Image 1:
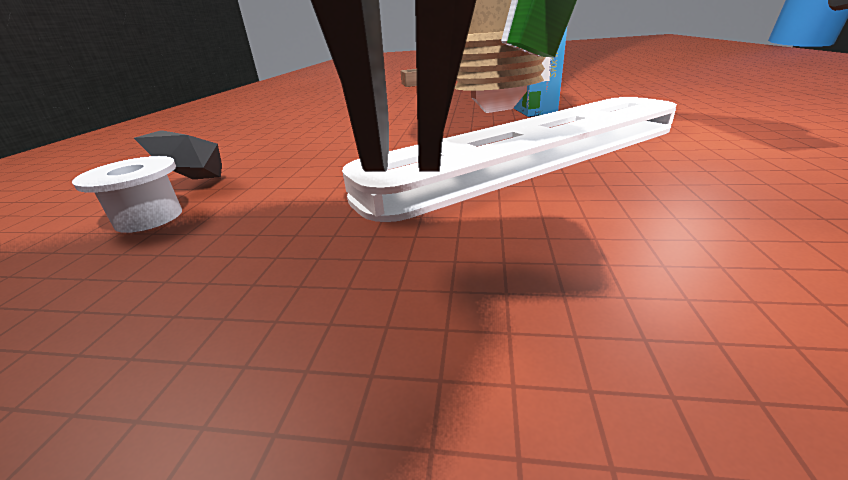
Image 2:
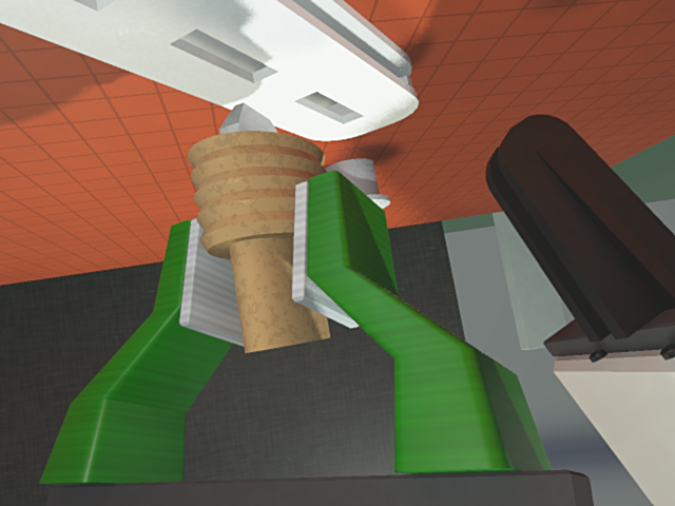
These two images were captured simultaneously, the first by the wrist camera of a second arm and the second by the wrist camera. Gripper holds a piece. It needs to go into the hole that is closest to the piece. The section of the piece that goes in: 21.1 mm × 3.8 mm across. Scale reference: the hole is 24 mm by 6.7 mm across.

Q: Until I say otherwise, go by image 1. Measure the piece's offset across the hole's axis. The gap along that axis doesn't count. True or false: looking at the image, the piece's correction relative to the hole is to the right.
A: False

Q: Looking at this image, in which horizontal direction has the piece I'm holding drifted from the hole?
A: To the right.

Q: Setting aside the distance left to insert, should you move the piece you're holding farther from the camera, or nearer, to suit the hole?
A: Farther

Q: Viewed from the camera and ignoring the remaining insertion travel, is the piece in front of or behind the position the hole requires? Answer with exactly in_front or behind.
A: in_front

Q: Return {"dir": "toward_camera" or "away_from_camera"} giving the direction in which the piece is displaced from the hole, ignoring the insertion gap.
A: {"dir": "toward_camera"}
